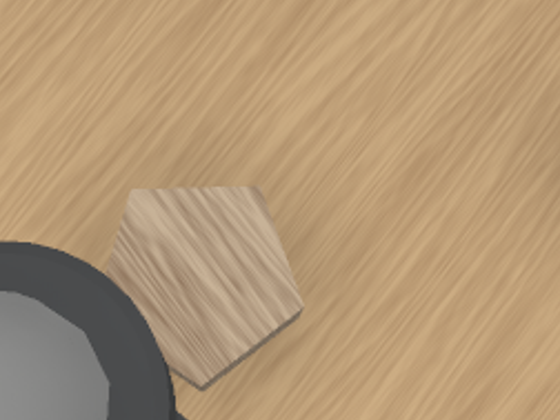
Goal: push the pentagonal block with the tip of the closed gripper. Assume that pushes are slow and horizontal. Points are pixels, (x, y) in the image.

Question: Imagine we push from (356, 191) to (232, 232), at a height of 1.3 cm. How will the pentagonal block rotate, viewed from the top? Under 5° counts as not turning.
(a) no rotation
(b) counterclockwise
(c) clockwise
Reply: b

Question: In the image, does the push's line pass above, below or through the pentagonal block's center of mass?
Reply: Above it

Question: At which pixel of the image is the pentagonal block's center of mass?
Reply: (198, 282)

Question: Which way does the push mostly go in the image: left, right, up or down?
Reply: left
